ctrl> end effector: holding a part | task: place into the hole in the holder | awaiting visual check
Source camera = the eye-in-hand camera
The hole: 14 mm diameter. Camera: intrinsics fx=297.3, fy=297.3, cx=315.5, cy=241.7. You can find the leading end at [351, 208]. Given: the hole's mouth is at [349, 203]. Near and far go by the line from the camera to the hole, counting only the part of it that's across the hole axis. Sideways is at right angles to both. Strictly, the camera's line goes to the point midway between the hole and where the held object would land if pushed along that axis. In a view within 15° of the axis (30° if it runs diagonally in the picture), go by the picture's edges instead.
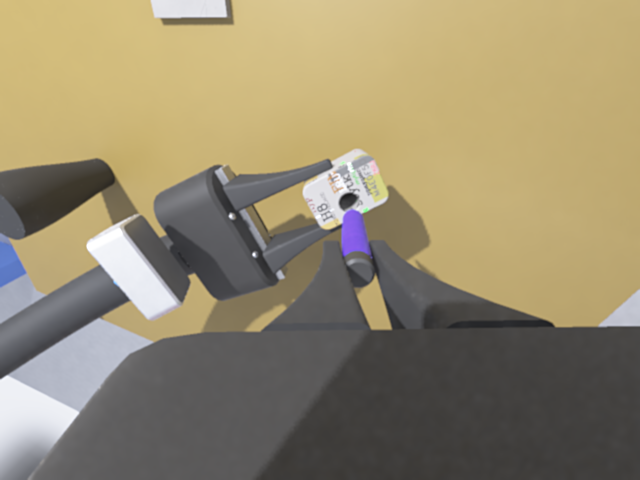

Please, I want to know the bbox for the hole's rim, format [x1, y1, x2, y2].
[339, 192, 359, 212]
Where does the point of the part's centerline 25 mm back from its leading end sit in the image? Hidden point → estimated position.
[352, 219]
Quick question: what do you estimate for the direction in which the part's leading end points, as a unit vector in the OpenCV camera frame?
[0.09, -0.35, 0.93]
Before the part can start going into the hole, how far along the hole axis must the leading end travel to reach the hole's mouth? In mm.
12.9 mm
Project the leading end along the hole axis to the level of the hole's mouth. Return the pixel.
[349, 203]
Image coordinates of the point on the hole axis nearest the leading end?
[351, 208]
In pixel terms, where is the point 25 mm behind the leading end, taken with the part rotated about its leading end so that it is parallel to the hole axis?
[357, 221]
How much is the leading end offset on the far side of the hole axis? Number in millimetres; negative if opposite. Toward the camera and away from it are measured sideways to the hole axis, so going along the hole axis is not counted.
0.2
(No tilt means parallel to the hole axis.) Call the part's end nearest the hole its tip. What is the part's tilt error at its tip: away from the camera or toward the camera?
The tip is off by 5° away from the camera.
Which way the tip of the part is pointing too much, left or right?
It points too much to the right.
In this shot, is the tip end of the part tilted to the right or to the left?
It's tilted to the right.
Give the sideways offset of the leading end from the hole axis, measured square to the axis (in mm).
0.2
